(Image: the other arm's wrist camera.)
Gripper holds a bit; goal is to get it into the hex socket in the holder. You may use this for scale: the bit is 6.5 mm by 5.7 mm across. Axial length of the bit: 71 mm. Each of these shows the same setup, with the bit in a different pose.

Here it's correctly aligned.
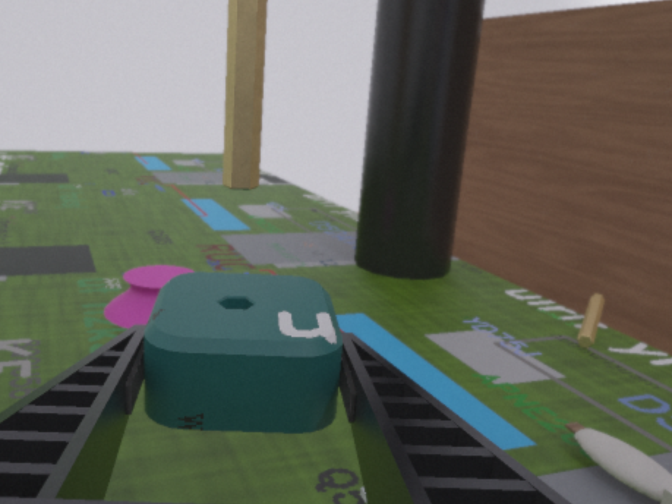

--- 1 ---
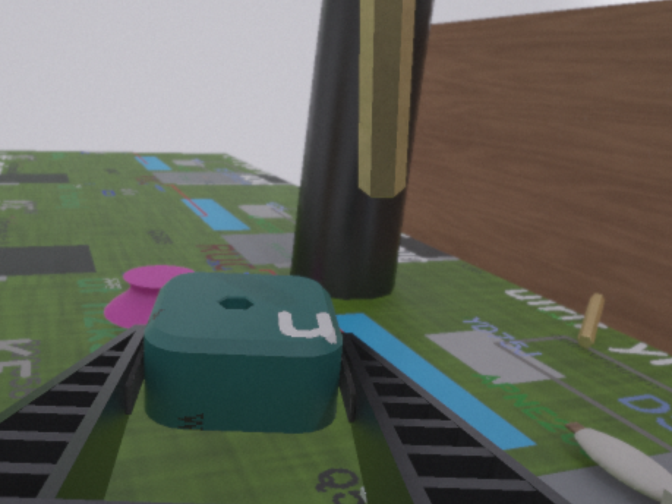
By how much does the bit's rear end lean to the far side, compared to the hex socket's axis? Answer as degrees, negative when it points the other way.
-16.3
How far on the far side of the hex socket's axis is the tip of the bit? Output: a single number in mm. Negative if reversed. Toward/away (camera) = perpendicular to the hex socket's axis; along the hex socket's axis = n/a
-21.8
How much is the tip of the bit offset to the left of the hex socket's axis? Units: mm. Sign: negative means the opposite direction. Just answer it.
-22.2
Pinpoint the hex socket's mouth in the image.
[236, 302]

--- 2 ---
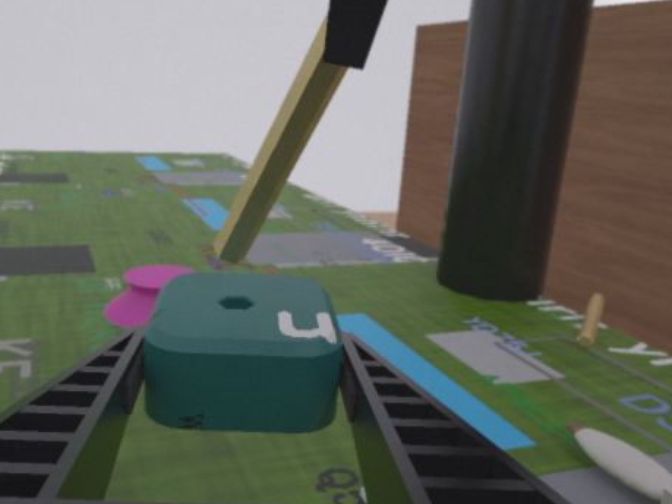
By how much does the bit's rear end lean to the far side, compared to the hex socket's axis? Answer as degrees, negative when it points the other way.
-26.2
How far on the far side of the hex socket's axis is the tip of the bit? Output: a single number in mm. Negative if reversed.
+2.0
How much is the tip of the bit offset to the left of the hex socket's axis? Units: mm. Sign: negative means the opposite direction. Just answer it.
+1.9
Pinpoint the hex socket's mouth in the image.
[236, 302]
